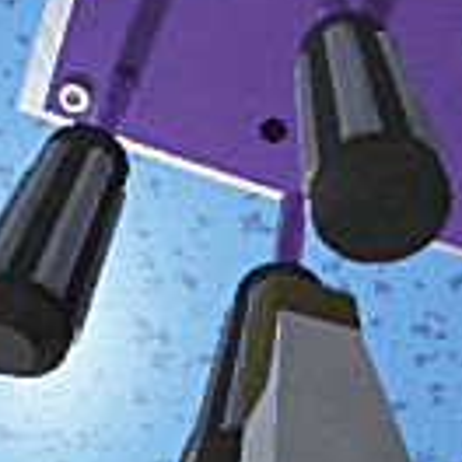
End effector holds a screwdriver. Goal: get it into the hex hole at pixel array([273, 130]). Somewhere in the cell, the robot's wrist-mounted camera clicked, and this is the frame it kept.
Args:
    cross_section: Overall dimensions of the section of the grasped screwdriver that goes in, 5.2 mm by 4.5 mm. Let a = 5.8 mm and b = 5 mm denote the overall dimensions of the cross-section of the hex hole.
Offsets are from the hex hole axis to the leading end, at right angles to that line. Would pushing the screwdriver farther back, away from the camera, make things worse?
Yes
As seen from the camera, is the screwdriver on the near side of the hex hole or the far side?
far
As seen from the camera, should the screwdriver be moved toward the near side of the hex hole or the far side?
near
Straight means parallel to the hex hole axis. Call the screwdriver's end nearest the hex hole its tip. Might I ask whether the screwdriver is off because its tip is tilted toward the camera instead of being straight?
No
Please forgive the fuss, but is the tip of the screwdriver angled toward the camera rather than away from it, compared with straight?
No
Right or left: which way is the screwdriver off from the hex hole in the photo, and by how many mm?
Right, 4 mm
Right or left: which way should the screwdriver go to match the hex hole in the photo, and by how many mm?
Left, 4 mm
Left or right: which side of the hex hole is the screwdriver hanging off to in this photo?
right
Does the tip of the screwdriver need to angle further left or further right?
Further left
